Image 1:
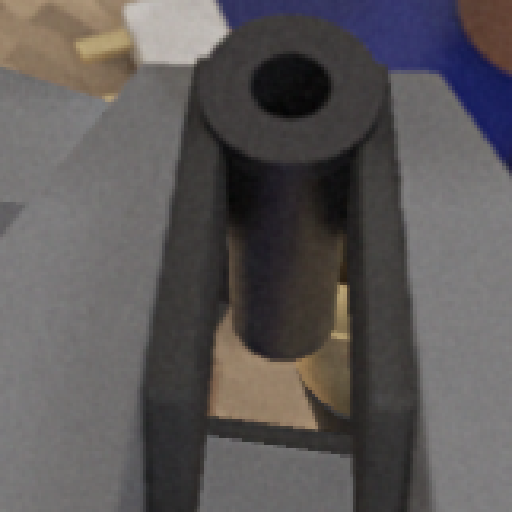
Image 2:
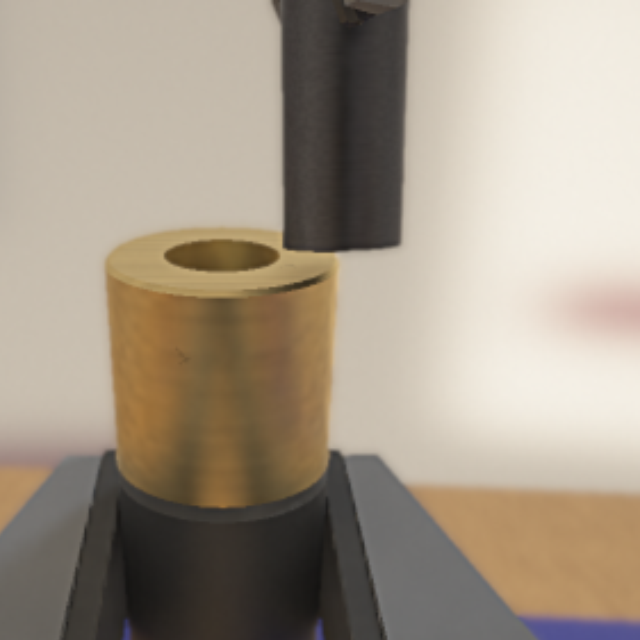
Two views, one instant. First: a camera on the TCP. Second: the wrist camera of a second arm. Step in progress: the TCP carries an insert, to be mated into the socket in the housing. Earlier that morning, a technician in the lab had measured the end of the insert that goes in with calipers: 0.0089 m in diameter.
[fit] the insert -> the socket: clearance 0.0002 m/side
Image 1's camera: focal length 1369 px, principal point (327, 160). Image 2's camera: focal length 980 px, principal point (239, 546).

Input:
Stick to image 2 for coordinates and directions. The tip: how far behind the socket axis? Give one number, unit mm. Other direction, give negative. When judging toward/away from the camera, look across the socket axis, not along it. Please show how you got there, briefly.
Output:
Image 2: tip at (342, 246), socket at (222, 255)
Image 1: tip at (283, 313), socket at (364, 241)
Let g be the gap along the axis, d the offset away from image 2's camera, and s the offset to the right in image 2
s ≈ 9.2 mm
In image 2 it looks 0.6 mm out along the axis: 0.96 g + 0.27 d - 0.02 s = 0.6
In image 1 it looks -8.0 mm across the axis (right is positive): 0.91 d - 0.41 s = -8.0
Solving: g = 2.1 mm, d = -4.6 mm
Answer: -4.6
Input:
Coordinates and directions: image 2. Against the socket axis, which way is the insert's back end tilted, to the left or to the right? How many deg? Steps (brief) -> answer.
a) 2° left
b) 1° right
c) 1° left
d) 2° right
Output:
Tip at (342, 246)
10 mm back along its center line: (343, 98)
If it were straight, that would be at (351, 99)
The difference has a component of 6.1 px to the left
At about 14.38 px/mm, that's 6.1 / 14.38 = 0.4 mm
Its back end leans asin(0.4 / 10) = 2° that way, so its tip points to the right
Answer: a
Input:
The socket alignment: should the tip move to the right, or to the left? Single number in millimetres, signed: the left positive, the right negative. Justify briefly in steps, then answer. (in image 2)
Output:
Tip at (342, 246), socket at (222, 255)
Gap along the axis ≈ 2.1 mm
Pushed straight in, it lands at (340, 274)
Its miss has a component of 118.8 px to the right
Scale that way ≈ 12.88 px/mm
Offset = 118.8 / 12.88 = 9.2 mm
Answer: 9.2
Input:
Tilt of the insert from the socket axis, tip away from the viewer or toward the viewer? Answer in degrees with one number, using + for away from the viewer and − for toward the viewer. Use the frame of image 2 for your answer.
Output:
-10
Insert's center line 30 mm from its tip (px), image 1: (290, 106)
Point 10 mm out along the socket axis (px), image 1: (351, 180)
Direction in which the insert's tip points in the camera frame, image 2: [0.03, 0.92, 0.38]
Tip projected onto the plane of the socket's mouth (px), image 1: (287, 325)
